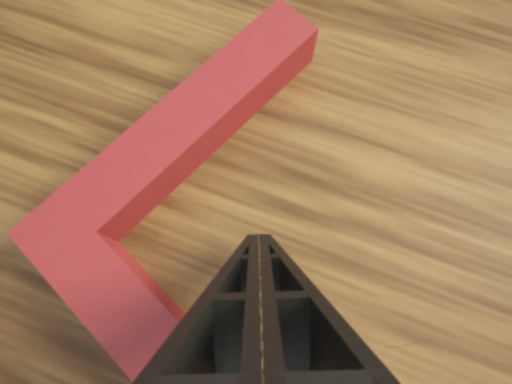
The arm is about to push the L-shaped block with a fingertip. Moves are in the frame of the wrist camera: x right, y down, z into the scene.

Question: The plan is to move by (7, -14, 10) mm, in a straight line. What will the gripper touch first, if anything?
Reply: Nothing
